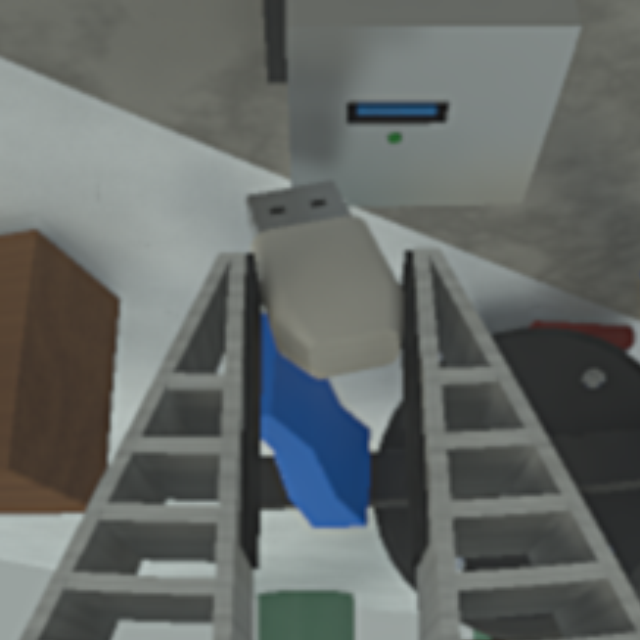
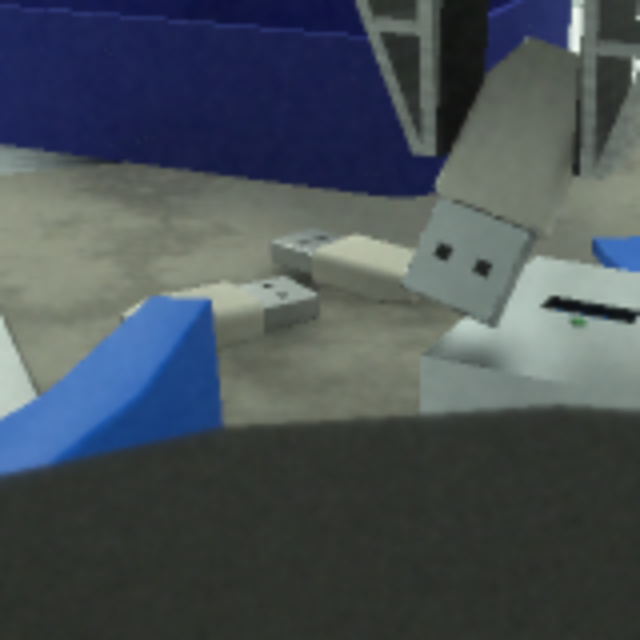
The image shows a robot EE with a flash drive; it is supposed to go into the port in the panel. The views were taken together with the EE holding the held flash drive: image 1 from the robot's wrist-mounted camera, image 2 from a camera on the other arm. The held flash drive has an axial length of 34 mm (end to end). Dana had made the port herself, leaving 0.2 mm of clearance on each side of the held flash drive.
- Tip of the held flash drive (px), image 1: x=291, y=201
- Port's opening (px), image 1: x=397, y=112
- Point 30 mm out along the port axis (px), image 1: x=412, y=345
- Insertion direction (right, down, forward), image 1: [-0.01, -0.81, 0.58]
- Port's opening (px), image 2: x=590, y=309
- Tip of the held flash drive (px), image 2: x=447, y=307
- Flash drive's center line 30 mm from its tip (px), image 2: x=549, y=85
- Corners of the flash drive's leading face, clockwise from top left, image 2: x=398, y=284, x=488, y=323, x=496, y=329, x=409, y=292
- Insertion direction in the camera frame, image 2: [-0.06, 0.97, 0.26]
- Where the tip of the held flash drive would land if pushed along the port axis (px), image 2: x=446, y=333
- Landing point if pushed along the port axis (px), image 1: x=291, y=179

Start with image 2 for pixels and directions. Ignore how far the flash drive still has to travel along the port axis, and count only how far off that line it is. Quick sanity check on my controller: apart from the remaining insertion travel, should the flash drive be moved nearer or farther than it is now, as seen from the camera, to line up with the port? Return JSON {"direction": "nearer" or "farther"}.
{"direction": "farther"}

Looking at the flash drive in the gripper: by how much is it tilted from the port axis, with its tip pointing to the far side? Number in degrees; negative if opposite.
-27

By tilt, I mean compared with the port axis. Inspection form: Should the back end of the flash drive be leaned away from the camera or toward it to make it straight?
The back end should be leaned 27° toward the camera.

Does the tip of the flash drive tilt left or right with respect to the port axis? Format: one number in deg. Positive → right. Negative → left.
-21

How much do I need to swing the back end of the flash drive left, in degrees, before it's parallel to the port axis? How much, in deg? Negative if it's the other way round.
21
